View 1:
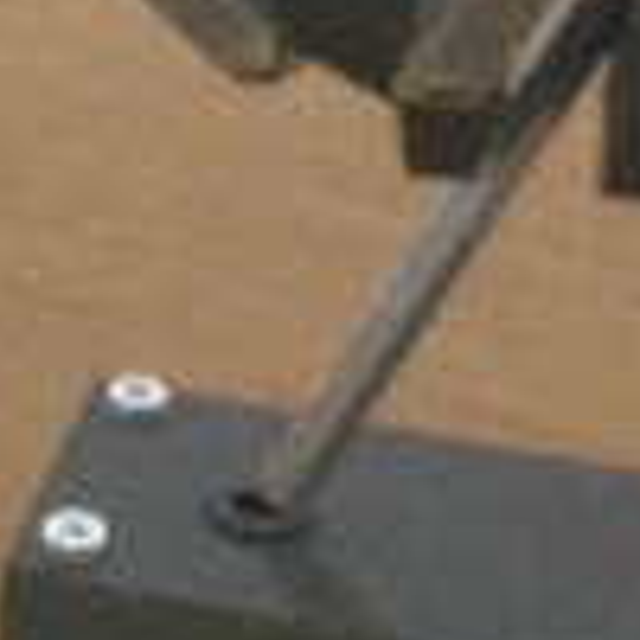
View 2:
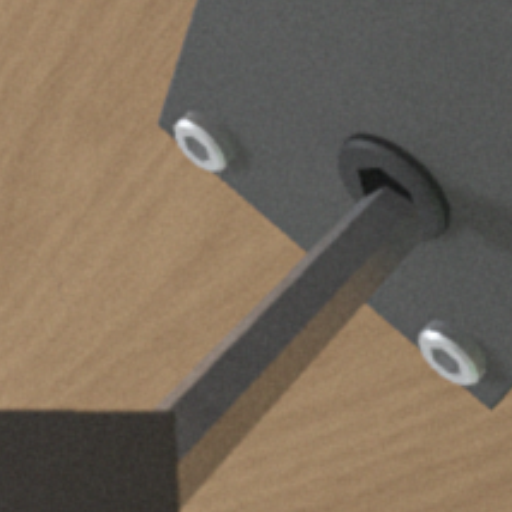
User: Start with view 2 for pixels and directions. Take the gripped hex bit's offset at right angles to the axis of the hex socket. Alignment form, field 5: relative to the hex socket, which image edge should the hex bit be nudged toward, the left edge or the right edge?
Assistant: Left edge
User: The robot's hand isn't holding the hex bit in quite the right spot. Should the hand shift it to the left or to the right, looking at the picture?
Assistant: It should shift it to the left.
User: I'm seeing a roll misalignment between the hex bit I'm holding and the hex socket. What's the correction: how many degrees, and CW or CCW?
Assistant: 9° CW
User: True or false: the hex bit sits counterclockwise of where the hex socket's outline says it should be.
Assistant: True.
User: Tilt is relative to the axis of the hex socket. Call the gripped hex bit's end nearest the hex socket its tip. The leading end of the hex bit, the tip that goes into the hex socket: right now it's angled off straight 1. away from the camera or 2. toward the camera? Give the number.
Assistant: 1
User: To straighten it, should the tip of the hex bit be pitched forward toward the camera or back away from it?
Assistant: The tip should be pitched forward toward the camera.
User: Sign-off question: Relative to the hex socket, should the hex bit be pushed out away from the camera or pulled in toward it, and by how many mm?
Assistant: Out away from the camera, 2.1 mm
